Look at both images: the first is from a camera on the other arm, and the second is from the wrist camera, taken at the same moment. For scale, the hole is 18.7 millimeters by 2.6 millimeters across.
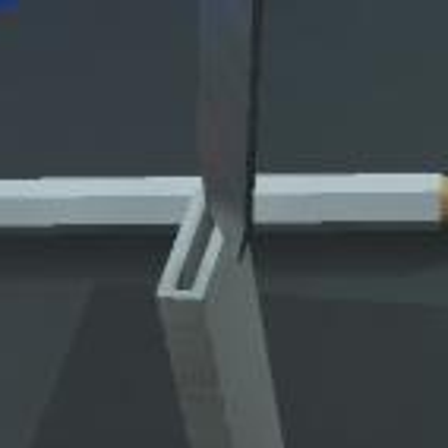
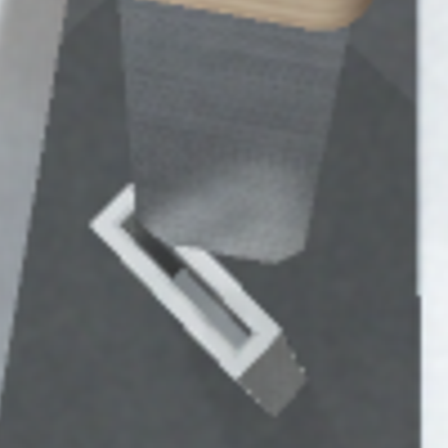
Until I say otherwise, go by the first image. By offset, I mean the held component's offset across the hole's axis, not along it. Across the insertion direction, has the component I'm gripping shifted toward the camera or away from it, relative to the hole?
It has shifted toward the camera.
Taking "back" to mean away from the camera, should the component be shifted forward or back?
back
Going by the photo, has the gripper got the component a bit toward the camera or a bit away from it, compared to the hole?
A bit toward the camera, 2.7 mm.
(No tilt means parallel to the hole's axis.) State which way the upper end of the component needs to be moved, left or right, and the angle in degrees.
Left, 9 degrees
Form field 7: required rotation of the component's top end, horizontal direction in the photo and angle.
Left, 9°
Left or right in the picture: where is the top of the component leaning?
Right
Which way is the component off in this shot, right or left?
It's off to the right.
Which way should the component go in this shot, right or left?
It should go left.
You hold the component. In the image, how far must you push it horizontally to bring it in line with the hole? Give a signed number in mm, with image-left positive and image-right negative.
+3.6 mm
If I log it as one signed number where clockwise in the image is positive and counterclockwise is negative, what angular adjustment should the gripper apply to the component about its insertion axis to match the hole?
35°
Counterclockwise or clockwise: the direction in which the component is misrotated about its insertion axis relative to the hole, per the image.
counterclockwise
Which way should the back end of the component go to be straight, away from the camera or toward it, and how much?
Away from the camera, 3 degrees.
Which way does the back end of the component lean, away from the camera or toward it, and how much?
Toward the camera, 3 degrees.
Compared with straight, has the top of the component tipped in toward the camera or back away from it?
It has tipped 3 degrees in toward the camera.
